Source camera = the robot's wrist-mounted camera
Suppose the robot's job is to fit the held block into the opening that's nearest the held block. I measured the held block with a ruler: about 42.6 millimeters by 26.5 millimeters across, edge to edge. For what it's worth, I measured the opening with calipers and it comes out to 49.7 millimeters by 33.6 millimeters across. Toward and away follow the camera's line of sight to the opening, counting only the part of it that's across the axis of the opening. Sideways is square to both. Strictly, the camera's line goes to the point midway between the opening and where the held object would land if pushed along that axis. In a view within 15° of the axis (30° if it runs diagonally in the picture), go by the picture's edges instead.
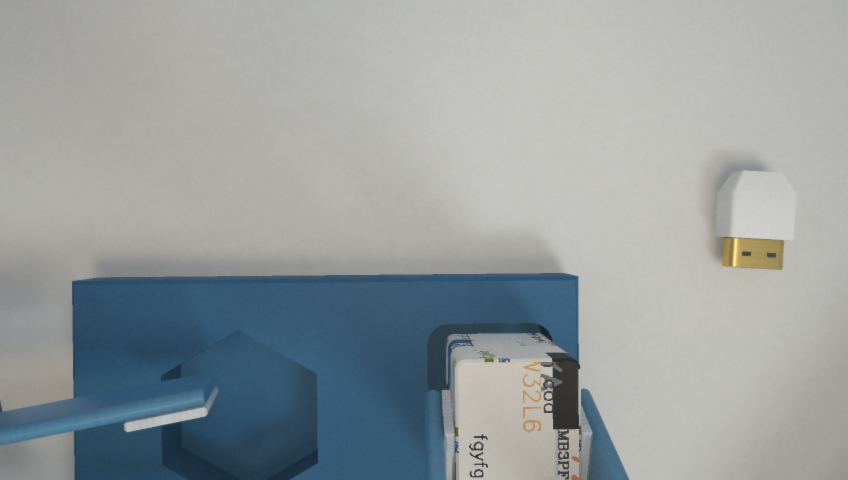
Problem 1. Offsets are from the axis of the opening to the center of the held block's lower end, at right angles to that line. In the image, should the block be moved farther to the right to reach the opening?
No

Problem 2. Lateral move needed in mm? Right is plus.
-1.6 mm
